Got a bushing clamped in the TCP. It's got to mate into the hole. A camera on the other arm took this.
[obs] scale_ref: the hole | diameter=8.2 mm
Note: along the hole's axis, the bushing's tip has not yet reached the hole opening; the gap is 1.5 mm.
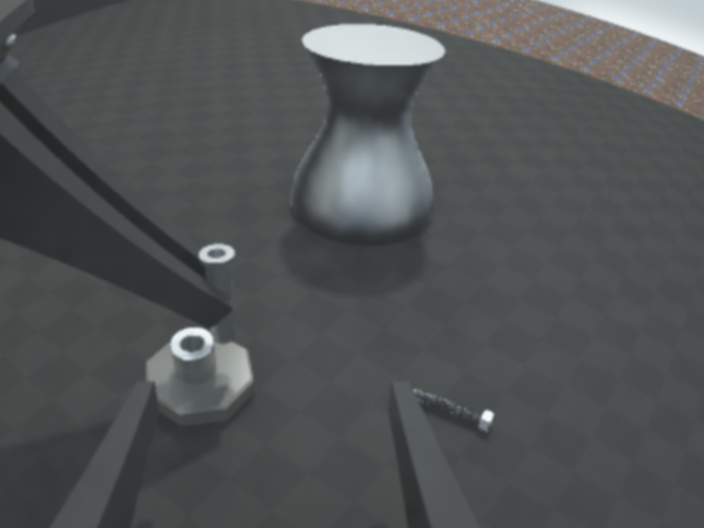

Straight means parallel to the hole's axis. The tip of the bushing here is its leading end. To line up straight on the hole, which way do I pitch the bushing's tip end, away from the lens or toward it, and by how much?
Away from the lens, 5°

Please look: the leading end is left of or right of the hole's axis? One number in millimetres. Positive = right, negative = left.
10

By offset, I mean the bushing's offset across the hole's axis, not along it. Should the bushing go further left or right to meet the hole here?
left

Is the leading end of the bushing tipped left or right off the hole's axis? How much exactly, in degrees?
left, 1°
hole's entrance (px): (191, 342)
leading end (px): (223, 336)
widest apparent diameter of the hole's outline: 24 px
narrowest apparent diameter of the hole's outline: 17 px
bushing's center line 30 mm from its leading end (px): (217, 258)
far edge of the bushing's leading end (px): (222, 329)
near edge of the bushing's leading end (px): (224, 344)
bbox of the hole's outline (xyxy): [179, 334, 204, 351]
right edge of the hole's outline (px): (204, 341)
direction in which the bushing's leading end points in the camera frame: [0.00, 0.79, 0.62]
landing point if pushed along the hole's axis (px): (223, 340)
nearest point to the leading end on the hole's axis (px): (191, 339)
